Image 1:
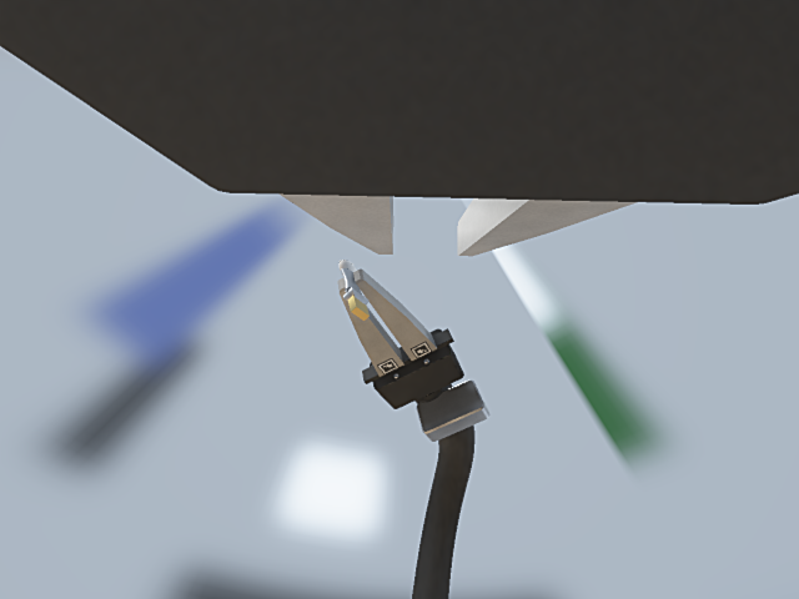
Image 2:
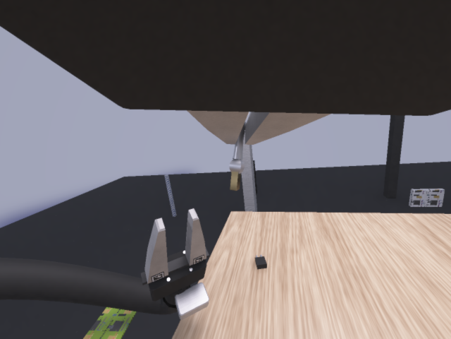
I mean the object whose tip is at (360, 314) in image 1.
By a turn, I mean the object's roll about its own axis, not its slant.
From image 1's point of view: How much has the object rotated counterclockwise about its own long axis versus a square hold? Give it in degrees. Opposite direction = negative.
16

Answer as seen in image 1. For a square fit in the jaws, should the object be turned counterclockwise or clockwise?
clockwise
